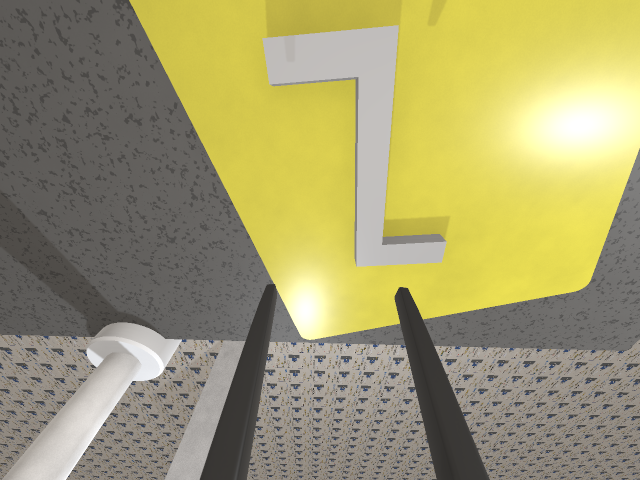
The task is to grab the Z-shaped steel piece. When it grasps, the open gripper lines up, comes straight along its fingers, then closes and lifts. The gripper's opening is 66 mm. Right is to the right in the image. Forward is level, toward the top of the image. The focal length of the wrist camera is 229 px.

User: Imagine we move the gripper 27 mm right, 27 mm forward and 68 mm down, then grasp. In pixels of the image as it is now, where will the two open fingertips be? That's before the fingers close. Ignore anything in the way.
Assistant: (325, 198) and (413, 201)

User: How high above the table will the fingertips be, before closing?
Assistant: 24 mm

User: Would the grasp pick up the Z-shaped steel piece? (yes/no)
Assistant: no
